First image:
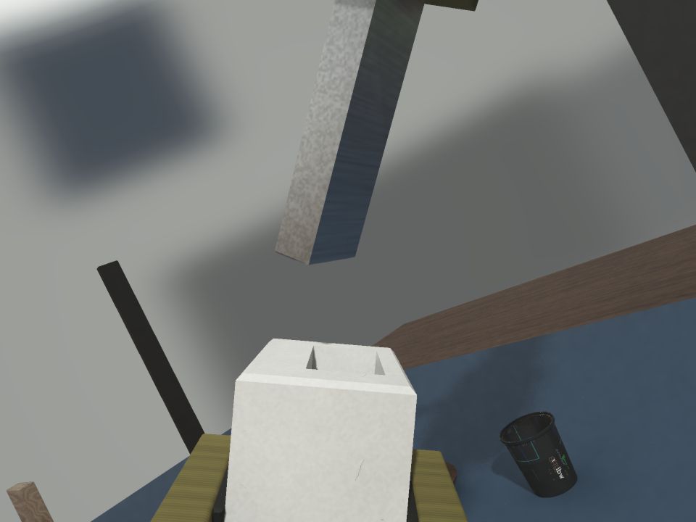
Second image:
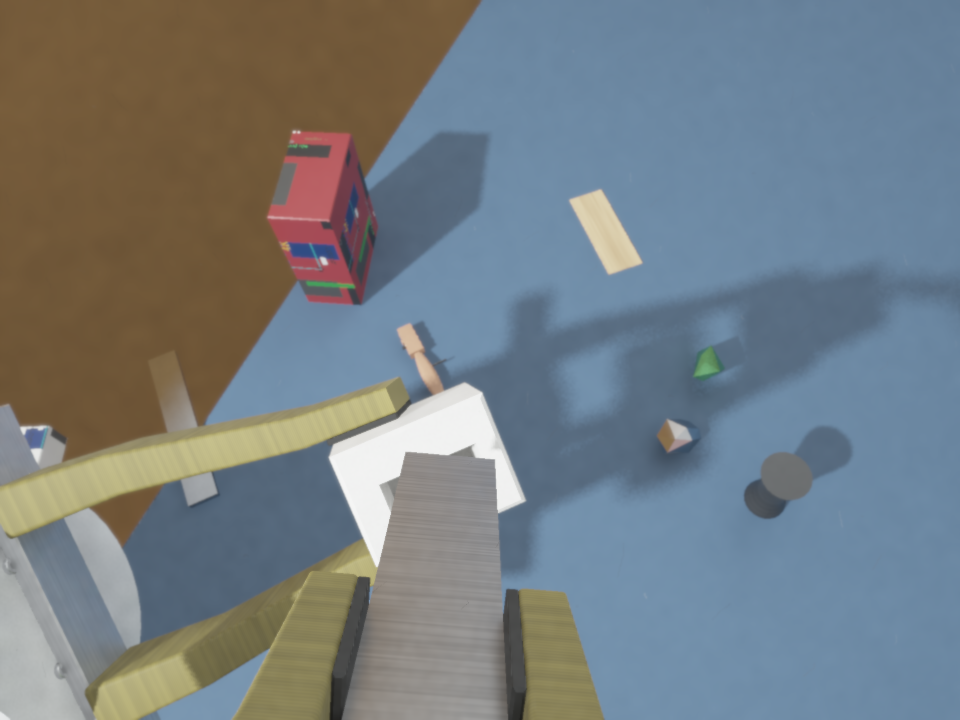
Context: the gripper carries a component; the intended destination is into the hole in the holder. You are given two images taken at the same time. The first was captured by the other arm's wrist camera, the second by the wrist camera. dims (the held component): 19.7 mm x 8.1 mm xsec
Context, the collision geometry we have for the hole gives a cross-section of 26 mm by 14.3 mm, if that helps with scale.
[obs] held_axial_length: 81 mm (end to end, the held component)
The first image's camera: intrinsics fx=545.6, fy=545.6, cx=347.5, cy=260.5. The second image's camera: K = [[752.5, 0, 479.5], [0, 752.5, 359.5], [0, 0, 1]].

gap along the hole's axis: 20.4 mm
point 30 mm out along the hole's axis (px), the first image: (357, 211)
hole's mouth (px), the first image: (345, 358)
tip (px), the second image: (448, 471)
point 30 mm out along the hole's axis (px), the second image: (451, 520)
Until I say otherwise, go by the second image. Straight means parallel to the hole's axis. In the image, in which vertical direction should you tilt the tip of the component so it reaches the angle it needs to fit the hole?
Down
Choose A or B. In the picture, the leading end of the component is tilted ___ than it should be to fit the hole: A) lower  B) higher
B
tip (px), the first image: (317, 255)
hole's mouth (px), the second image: (438, 489)
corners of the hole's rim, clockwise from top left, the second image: (378, 484), (475, 442), (497, 495), (401, 537)
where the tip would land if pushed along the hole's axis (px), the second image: (440, 455)
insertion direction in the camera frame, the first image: [-0.08, 1.00, 0.01]
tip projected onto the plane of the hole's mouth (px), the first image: (308, 352)
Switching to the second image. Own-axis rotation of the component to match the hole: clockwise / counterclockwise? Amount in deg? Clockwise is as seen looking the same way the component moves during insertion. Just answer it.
26.7° counterclockwise
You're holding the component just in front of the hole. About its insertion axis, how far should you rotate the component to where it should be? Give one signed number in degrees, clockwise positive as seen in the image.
-26.7°
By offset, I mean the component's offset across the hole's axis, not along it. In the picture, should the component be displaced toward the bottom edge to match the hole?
Yes
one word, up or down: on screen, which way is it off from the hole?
up
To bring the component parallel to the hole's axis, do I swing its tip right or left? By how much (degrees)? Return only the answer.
7.8° left
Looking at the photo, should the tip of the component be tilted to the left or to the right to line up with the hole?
To the left.
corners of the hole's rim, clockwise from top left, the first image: (313, 345), (376, 350), (385, 375), (305, 368)
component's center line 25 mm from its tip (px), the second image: (443, 527)
